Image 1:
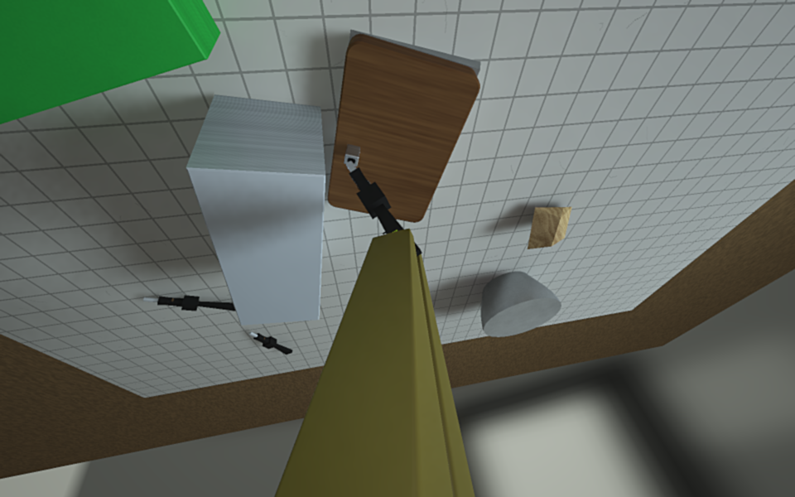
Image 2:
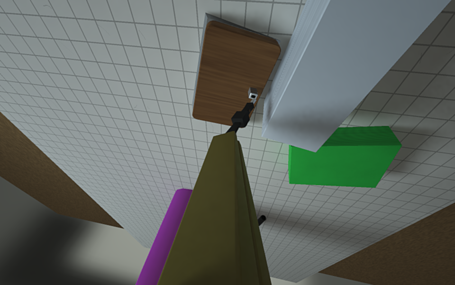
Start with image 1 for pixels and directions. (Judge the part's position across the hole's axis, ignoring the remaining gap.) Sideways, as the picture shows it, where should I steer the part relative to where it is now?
Further right
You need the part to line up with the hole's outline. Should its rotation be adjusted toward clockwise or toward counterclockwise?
It should be adjusted toward clockwise.
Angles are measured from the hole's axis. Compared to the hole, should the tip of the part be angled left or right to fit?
Right.
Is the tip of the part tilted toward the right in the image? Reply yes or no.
no
